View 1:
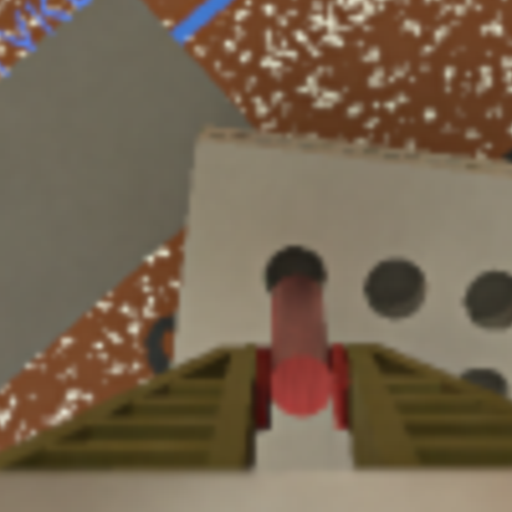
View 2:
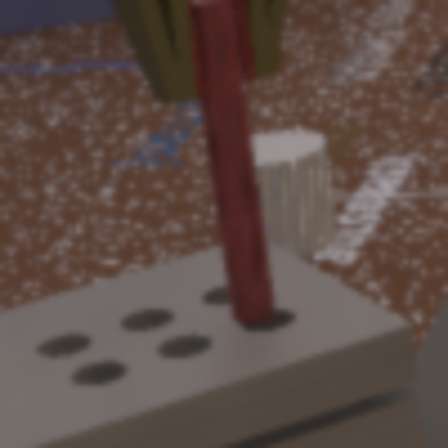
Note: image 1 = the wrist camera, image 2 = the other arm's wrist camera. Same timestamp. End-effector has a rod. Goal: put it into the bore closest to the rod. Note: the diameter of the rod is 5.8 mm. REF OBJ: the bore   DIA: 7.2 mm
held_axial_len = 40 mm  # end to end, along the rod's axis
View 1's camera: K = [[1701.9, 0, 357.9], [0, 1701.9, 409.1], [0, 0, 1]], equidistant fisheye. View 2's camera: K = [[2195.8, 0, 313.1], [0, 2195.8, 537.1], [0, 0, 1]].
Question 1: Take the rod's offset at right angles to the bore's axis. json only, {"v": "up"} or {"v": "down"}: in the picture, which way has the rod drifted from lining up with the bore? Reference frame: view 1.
{"v": "down"}
